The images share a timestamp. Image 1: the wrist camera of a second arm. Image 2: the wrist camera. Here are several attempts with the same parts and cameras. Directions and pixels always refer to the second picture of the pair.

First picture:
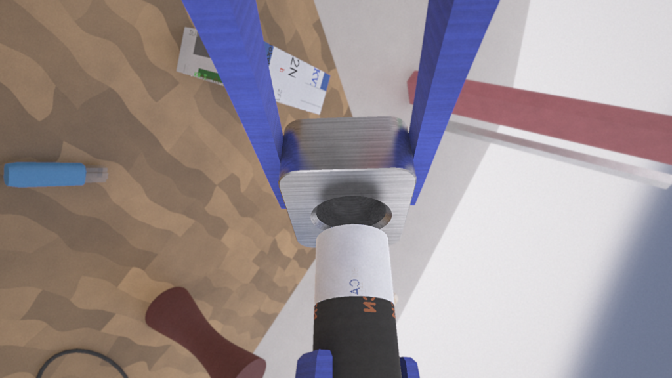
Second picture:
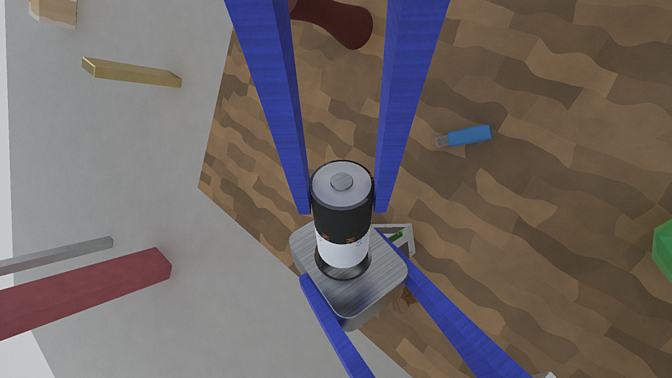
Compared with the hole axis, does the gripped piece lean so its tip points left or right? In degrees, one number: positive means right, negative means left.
0

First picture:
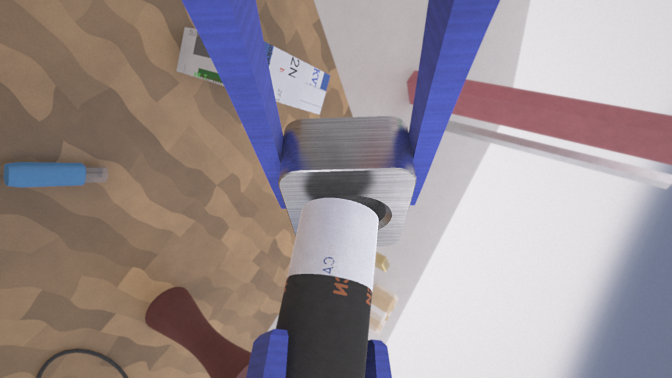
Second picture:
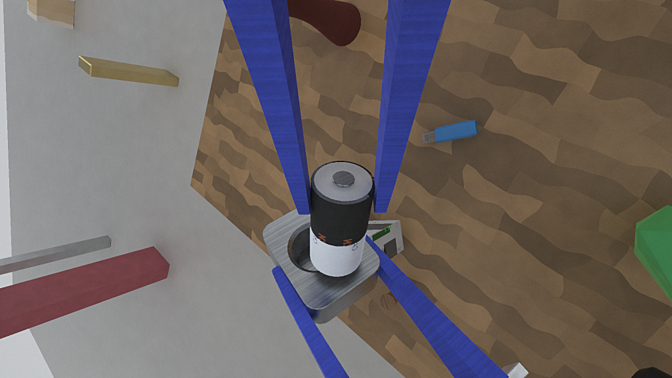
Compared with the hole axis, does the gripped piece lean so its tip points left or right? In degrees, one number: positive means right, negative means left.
-6

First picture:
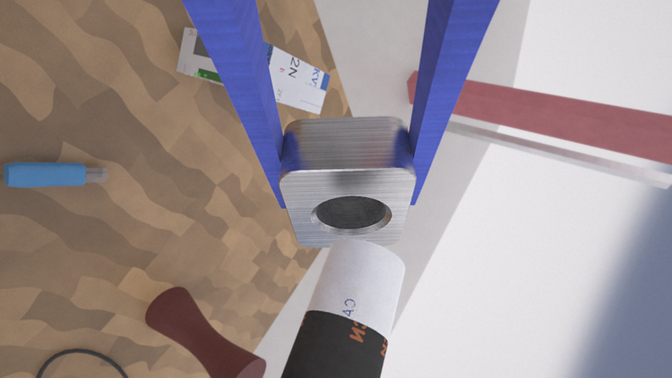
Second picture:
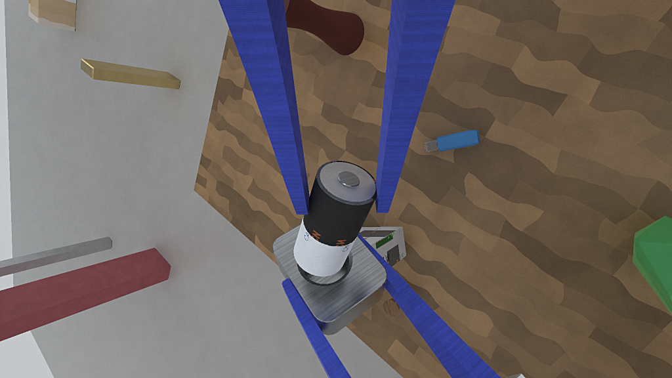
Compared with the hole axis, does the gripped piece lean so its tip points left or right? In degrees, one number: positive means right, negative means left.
-18

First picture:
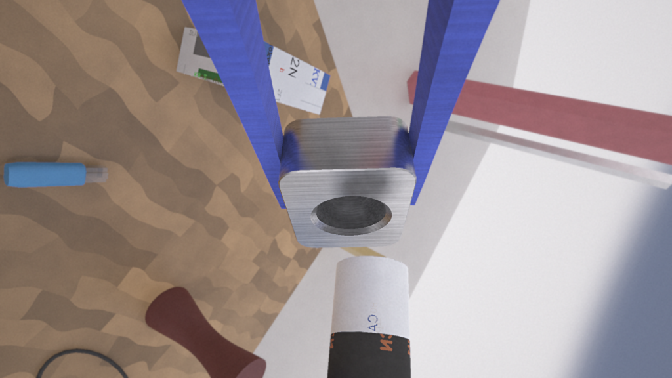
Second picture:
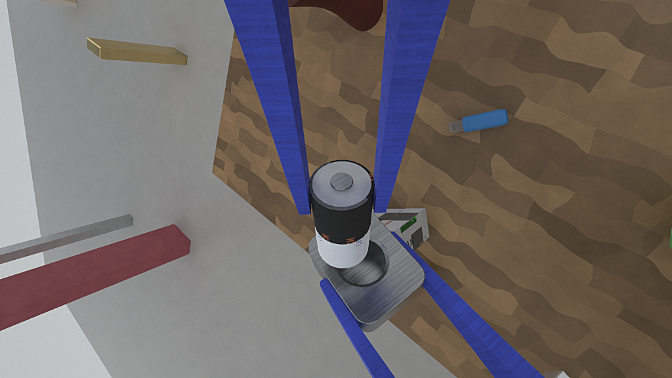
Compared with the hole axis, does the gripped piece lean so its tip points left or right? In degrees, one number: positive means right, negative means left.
-3

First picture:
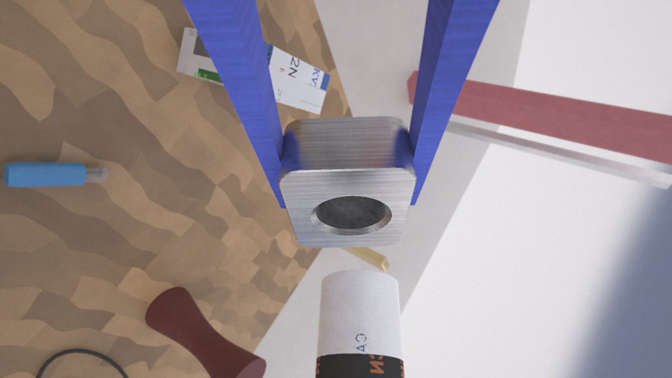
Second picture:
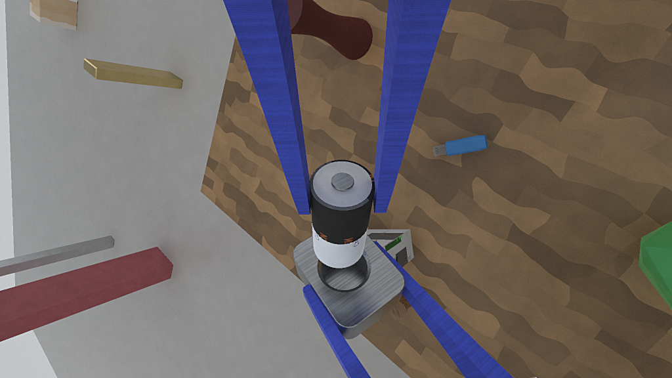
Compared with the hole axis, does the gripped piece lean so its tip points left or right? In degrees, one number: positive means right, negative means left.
-3
